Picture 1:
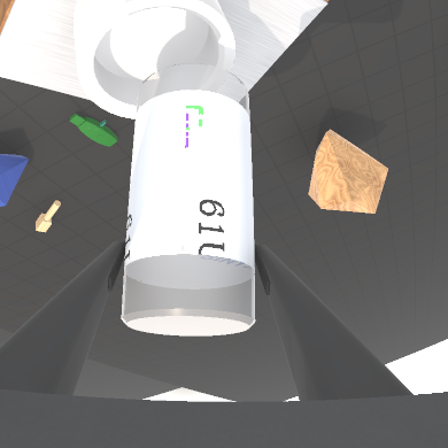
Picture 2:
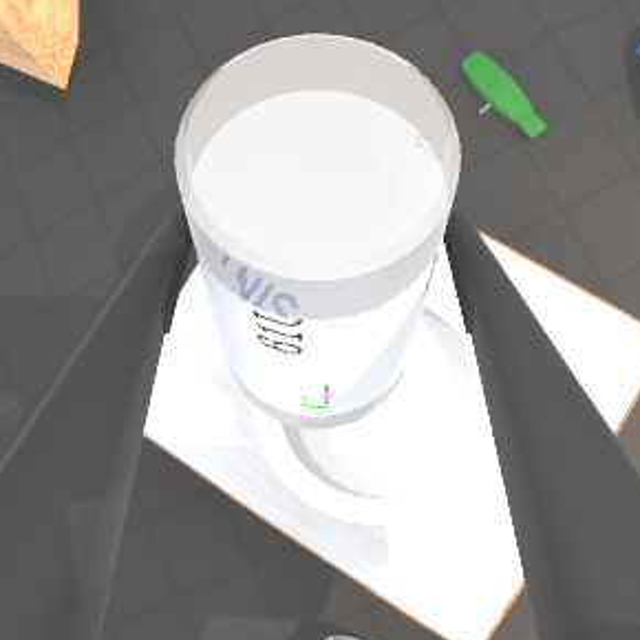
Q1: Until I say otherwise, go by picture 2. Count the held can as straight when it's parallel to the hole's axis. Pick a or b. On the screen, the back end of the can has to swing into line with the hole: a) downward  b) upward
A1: a
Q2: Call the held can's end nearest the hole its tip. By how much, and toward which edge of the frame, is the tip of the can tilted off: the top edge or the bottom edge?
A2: 11° toward the bottom edge
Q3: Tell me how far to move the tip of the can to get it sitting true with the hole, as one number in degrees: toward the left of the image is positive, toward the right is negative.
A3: -13°
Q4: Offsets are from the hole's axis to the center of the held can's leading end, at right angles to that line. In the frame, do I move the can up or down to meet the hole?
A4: down
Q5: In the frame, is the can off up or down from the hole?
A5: up
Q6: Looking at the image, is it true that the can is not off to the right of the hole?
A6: Yes
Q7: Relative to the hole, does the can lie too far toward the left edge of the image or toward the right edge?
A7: It lies too far toward the left edge.
